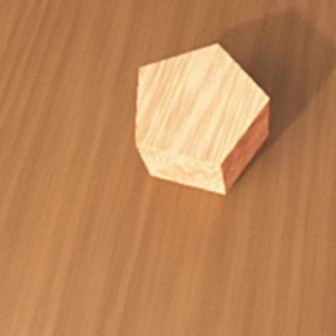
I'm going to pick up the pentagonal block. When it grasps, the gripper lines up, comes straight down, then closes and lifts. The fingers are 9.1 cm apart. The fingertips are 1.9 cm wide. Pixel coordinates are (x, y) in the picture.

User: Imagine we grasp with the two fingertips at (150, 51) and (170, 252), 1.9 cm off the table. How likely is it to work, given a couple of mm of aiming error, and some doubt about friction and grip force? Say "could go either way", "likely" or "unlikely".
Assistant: likely
